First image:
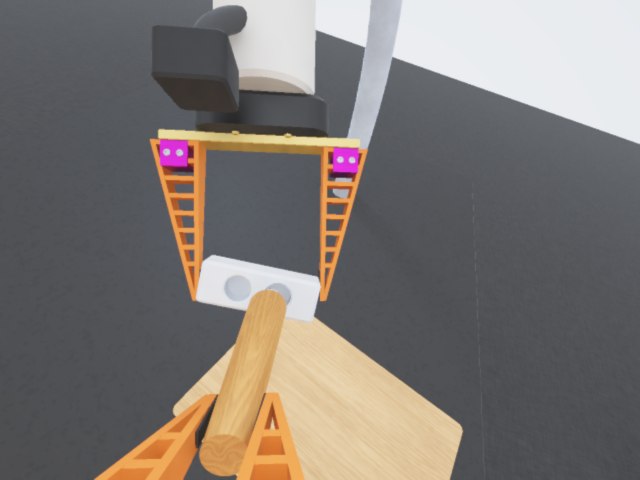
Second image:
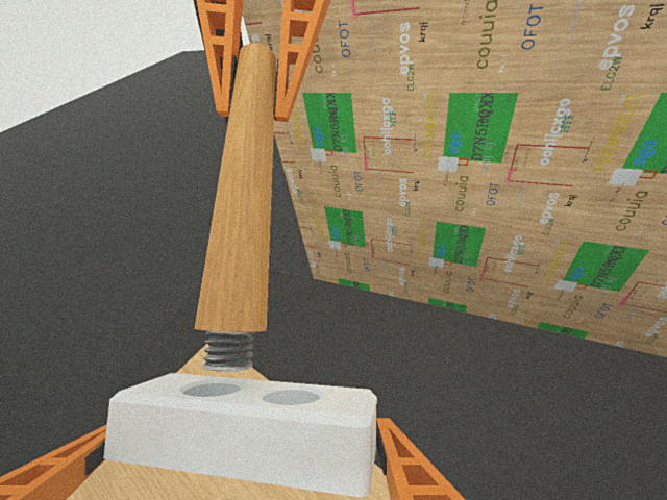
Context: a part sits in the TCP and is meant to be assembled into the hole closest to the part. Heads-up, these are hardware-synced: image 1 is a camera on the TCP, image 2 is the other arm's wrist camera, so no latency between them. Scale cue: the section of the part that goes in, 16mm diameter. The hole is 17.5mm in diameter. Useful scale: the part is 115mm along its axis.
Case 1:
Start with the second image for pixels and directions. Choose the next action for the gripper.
Tilt the part's tail end 2.5 degrees toward the camera, pivoting on its tip. Move the part 4.1 mm left and 1.6 mm away from the camera. Then push it straight in.
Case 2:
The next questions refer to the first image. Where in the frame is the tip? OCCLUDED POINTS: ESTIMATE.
(269, 299)
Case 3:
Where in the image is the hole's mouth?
(277, 297)
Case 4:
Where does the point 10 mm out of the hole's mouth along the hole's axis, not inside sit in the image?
(276, 302)
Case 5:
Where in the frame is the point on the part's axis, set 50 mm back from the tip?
(258, 339)
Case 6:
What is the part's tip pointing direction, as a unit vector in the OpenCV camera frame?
[-0.04, -0.19, 0.98]
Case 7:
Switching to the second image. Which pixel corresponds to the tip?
(227, 367)
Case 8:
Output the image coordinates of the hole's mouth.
(213, 387)
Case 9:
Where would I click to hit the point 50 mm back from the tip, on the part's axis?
(242, 218)
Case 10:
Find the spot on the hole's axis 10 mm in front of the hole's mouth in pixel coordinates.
(215, 355)
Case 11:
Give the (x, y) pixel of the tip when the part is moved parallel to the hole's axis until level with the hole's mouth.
(226, 387)
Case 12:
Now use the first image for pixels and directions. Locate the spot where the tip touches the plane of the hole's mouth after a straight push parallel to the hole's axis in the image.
(270, 296)
